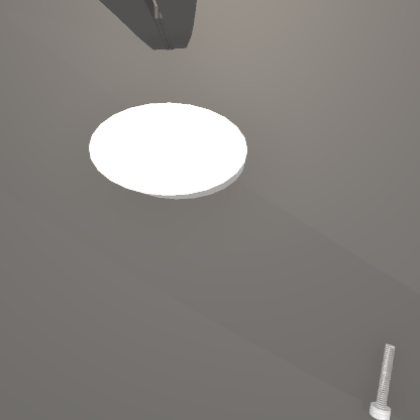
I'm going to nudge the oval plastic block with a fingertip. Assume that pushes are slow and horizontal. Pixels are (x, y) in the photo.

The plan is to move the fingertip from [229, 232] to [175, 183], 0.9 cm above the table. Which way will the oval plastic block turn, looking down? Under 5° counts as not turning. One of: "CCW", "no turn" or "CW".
CW
